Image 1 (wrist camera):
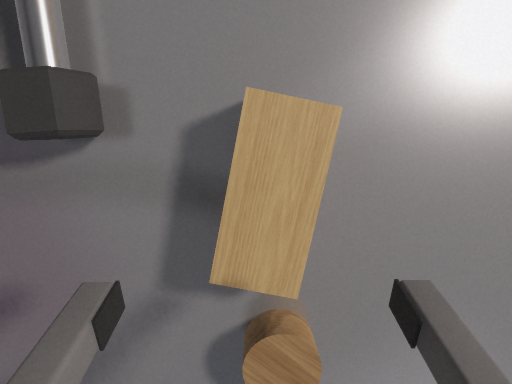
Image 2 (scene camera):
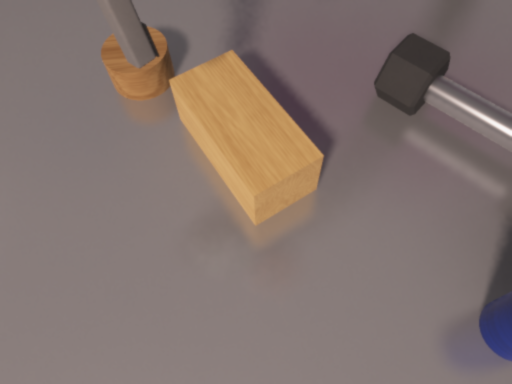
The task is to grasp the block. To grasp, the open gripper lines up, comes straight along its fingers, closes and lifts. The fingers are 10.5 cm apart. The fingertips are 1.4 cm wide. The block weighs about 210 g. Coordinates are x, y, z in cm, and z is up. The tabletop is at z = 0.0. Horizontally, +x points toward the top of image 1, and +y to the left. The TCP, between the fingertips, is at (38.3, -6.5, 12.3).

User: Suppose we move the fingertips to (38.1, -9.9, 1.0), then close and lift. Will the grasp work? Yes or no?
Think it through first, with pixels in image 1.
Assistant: Open fingertips: (230, 223) and (370, 222)
Their height above the table: 1.0 cm
Way in: a finger hits the block at (224, 266).
Answer: No

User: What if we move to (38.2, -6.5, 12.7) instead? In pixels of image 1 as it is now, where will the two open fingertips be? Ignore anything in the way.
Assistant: (117, 299) and (393, 297)

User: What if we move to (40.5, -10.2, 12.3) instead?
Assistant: (214, 238) and (489, 236)
